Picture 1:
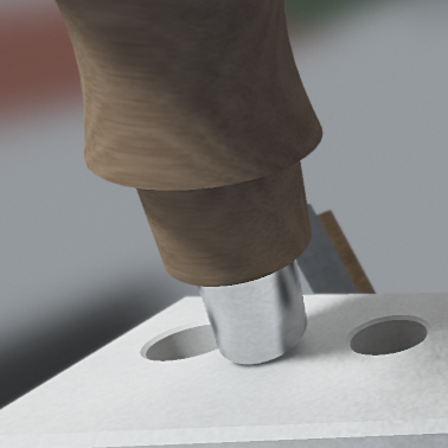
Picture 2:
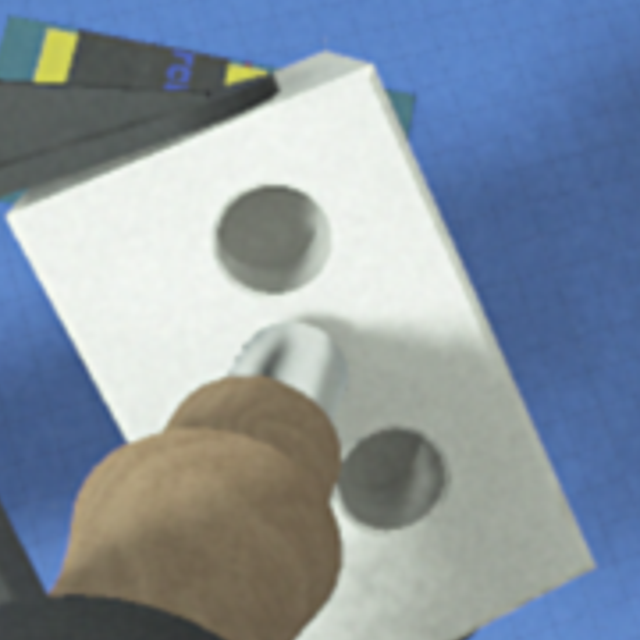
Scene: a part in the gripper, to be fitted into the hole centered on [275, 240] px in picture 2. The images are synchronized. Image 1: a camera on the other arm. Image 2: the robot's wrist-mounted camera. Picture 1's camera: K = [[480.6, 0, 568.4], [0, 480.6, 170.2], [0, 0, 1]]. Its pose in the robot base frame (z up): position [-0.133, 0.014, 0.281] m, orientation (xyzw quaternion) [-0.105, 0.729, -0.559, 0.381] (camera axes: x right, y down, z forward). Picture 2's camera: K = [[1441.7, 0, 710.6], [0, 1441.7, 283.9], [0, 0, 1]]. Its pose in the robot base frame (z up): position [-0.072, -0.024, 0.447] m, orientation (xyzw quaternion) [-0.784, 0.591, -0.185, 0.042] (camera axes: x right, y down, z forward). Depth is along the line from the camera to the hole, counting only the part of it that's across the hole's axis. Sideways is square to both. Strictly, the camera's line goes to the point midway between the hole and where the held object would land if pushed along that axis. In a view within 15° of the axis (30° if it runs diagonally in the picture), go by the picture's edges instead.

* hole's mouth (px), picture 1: (194, 338)
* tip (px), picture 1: (264, 333)
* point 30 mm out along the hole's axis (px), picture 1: (174, 173)
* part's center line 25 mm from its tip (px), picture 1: (235, 215)
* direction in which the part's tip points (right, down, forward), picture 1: [-0.14, 0.86, 0.49]
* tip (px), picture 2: (294, 369)
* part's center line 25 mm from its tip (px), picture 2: (242, 476)
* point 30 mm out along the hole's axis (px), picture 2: (295, 284)
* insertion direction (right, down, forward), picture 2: [-0.34, -0.18, 0.92]
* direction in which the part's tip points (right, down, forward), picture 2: [-0.05, -0.40, 0.92]
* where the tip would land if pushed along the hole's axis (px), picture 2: (292, 363)
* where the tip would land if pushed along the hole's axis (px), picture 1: (266, 349)
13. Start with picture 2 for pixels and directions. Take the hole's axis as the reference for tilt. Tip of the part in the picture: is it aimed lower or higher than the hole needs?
higher
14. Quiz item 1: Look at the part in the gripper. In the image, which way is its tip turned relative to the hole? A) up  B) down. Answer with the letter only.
A
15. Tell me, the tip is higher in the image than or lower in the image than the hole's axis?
lower
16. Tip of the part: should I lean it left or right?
Left.
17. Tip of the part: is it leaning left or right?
Right.
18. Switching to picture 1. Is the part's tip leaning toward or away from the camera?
It's leaning away from the camera.
